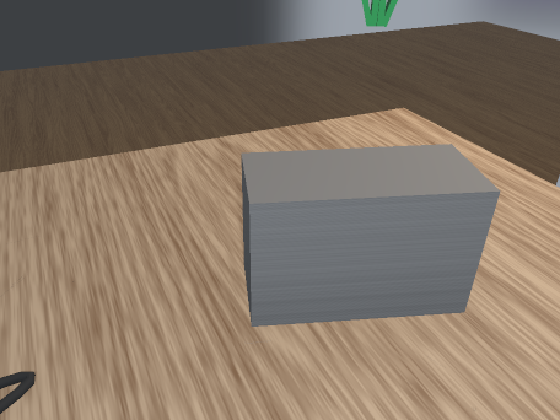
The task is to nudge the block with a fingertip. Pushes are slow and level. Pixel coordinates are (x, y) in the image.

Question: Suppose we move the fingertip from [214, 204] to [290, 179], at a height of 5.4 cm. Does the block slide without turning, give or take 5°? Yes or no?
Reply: No
